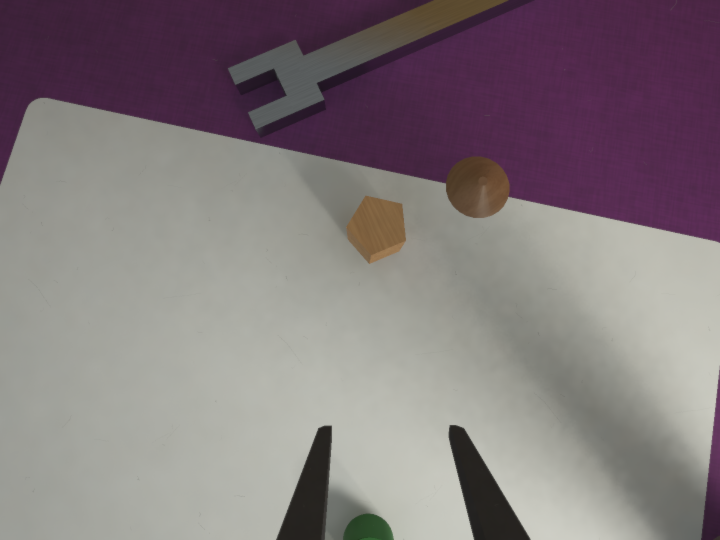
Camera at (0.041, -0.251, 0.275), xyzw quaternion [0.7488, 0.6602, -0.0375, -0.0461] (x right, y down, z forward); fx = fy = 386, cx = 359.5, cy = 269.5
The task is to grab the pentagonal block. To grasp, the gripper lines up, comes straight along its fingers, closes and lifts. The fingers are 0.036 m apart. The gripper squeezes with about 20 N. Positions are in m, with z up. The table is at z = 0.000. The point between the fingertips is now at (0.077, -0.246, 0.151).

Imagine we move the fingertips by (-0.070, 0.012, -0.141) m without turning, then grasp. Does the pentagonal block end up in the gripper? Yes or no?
No

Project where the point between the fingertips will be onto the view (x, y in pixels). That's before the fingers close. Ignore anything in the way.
(377, 263)

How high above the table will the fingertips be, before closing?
0.010 m

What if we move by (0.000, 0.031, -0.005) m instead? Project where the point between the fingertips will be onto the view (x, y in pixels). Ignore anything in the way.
(484, 413)

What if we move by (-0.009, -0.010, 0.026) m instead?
(352, 428)
